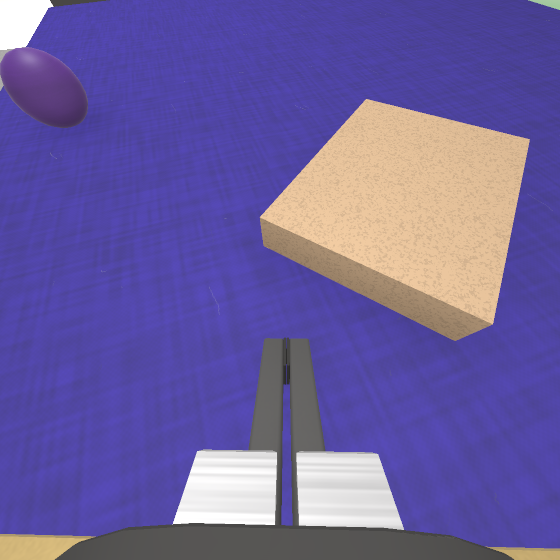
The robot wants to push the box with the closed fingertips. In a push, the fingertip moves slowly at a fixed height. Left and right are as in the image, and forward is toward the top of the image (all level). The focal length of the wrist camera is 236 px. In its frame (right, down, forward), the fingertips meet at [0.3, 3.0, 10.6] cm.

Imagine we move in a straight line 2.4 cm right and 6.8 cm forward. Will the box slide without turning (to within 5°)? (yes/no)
no
